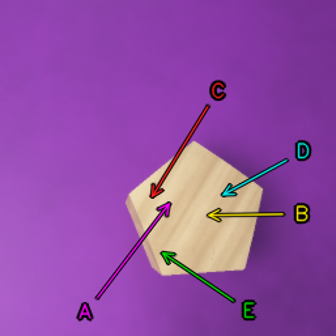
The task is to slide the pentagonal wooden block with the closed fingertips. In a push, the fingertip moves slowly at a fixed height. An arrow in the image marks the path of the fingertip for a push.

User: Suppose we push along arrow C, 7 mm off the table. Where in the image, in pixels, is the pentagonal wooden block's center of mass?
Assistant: (190, 215)

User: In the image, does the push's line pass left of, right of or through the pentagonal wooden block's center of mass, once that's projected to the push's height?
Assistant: Left of it

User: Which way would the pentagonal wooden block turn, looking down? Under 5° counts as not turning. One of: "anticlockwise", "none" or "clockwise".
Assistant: anticlockwise
